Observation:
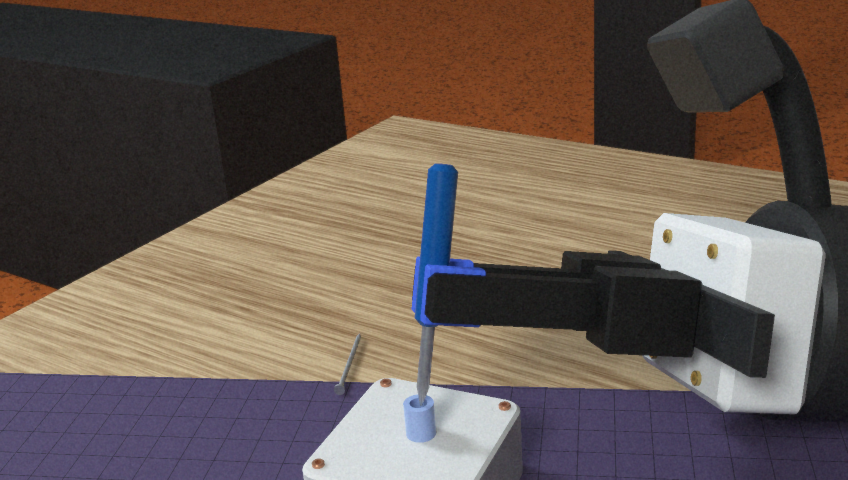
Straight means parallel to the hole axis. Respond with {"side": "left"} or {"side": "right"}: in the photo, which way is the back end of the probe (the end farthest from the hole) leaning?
{"side": "right"}
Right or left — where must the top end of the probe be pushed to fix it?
It must be pushed to the left.
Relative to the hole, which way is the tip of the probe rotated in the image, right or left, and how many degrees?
Left, 10 degrees
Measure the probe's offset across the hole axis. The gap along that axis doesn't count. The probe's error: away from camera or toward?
Toward the camera.
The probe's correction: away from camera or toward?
Away from the camera.
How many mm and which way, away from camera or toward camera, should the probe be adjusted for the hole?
2.1 mm away from the camera.
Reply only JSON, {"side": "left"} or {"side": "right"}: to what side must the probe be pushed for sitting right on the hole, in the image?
{"side": "left"}
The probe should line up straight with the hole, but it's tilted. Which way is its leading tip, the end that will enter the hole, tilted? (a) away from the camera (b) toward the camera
b
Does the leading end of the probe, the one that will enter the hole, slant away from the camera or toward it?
toward
